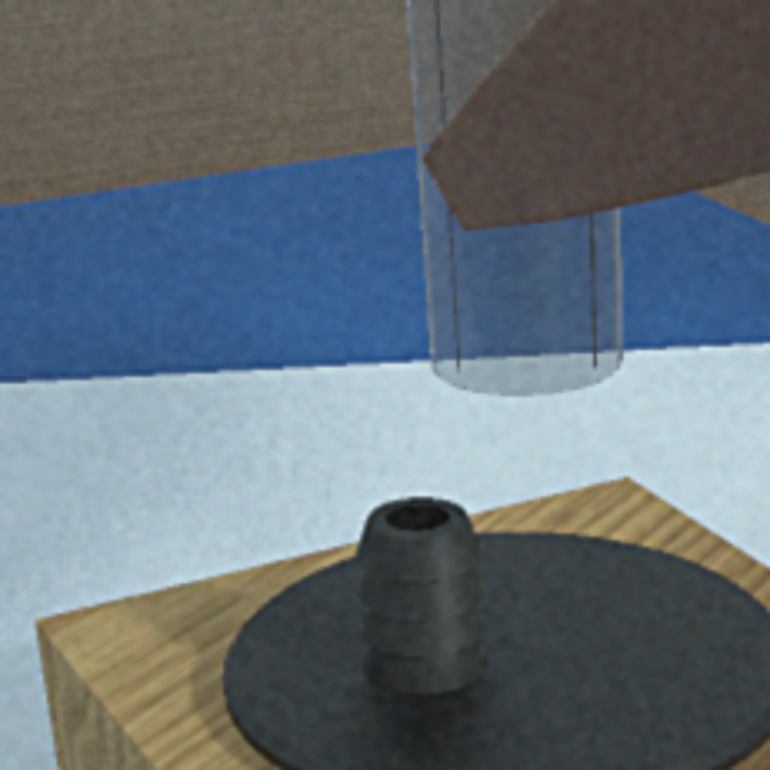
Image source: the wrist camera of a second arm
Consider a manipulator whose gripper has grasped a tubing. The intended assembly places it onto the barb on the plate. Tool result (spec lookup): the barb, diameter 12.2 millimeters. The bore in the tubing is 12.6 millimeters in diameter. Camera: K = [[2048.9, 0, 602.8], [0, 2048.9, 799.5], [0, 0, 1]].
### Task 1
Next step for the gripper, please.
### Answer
Move the tubing 10.5 mm left. Then push it straight on.
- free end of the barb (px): [417, 517]
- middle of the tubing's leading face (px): [527, 364]
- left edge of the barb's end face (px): [366, 518]
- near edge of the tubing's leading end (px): [530, 397]
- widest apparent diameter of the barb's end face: 101 px
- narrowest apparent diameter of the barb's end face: 42 px
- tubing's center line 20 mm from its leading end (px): [517, 137]
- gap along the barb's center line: 14.7 mm
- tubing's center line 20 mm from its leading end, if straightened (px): [523, 138]
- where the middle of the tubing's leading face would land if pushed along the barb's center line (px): [529, 515]
